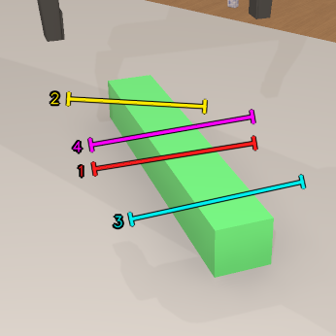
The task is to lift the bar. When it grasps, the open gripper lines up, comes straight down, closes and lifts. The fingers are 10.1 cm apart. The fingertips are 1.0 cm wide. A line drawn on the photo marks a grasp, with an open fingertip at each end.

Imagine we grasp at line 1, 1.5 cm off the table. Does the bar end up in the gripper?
Yes.
